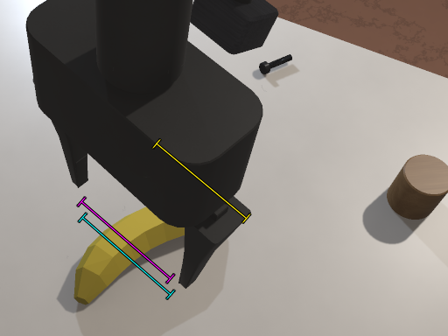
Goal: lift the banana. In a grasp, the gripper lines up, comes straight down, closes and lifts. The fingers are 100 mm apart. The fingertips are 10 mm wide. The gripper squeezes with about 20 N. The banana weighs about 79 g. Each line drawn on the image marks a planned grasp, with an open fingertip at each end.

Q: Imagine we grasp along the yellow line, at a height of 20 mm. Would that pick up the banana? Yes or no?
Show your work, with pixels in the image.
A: Open fingertips: (156, 143) and (246, 218)
Way in: clear.
Between the pads: nothing. They close 10 mm to the side of it.
Answer: No
